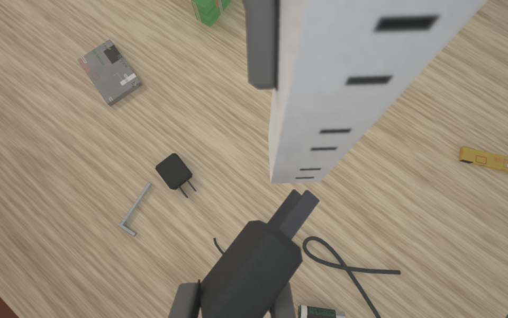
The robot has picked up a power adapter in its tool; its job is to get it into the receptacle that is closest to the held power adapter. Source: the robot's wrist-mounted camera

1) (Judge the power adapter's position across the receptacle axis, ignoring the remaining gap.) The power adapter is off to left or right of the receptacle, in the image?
Left
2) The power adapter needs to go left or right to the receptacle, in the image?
Right
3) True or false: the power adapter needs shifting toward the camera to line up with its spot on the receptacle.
True
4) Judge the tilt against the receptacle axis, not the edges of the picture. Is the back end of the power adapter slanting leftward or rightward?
It slants leftward.
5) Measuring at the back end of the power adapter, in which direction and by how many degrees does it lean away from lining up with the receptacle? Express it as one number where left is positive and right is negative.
+39°
